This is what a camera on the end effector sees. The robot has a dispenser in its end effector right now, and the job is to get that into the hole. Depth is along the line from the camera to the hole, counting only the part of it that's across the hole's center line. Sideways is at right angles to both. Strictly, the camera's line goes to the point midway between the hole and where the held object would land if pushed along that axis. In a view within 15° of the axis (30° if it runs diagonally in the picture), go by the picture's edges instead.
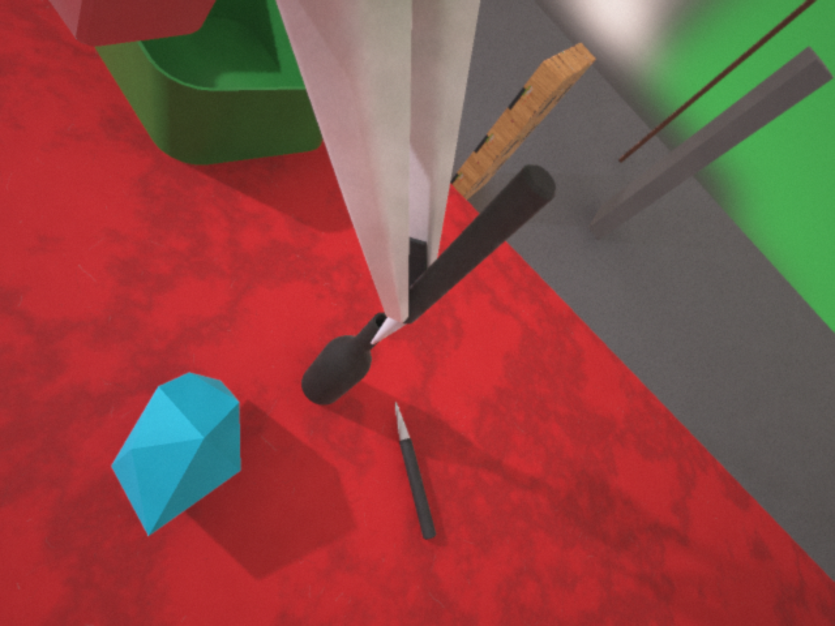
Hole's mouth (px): (383,322)
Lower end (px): (373,342)
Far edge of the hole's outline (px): (388,317)
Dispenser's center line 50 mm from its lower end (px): (432,284)
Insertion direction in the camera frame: [-0.48, 0.40, 0.78]
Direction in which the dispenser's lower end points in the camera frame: [-0.48, 0.40, 0.78]
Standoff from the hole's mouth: 27 mm
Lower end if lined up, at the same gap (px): (407,298)
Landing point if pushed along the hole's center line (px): (351,364)
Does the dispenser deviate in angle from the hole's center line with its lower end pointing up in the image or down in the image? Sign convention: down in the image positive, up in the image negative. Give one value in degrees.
0
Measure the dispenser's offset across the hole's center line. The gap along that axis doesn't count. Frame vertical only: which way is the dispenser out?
Toward the bottom
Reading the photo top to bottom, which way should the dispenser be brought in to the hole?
Toward the top
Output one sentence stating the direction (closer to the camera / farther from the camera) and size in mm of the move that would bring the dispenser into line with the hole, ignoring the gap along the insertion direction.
Move it 30 mm farther from the camera.
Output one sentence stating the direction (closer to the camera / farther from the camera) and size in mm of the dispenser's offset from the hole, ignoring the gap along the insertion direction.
The dispenser is 30 mm closer to the camera.
